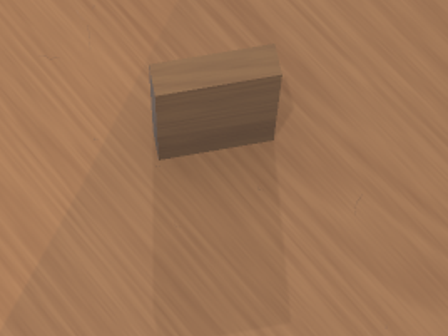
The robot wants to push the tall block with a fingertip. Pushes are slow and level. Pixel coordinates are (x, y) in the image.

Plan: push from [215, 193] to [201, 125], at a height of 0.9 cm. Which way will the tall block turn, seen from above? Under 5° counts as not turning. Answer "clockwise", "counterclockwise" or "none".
clockwise
